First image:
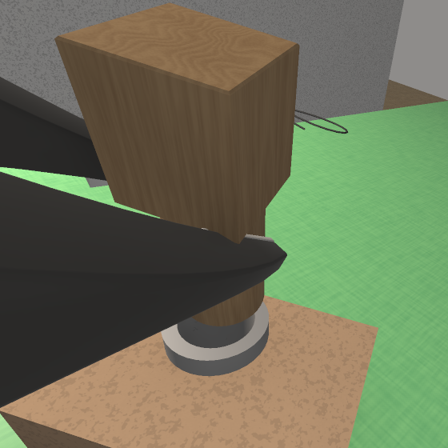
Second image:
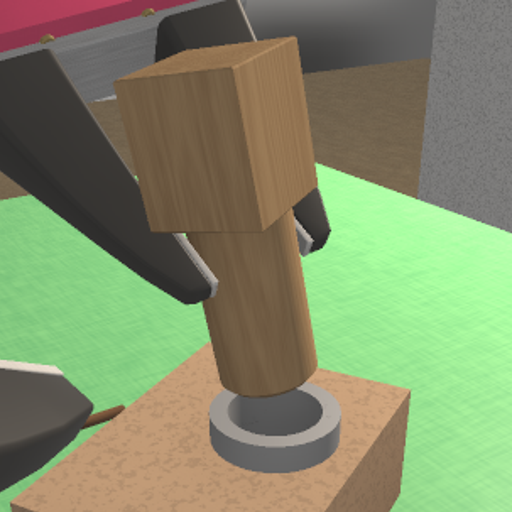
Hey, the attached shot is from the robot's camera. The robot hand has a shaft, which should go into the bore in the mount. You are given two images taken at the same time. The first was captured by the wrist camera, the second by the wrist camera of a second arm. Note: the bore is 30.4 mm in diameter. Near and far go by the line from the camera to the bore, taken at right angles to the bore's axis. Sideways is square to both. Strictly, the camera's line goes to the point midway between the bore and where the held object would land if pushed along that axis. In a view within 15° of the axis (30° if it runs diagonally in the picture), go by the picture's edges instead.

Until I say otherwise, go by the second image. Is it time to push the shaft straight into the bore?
Not yet. Swing the shaft's upper end 10° right, pivoting on its tip. Shift the shaft 1.7 mm right and 3.9 mm away from the camera. Then slide it straight in.
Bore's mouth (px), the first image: (217, 319)
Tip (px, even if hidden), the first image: (224, 296)
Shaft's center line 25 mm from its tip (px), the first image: (219, 253)
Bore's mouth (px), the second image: (274, 409)
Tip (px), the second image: (269, 375)
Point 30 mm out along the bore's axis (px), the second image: (275, 324)
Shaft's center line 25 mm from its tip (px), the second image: (254, 301)
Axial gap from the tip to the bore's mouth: 14.7 mm
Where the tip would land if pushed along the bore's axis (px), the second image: (269, 416)
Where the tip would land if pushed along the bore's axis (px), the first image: (226, 321)

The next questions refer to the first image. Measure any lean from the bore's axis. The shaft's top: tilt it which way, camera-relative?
Away from the camera.

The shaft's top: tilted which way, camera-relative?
Toward the camera.

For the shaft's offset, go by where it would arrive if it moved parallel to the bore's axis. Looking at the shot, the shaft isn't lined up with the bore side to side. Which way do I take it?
Left
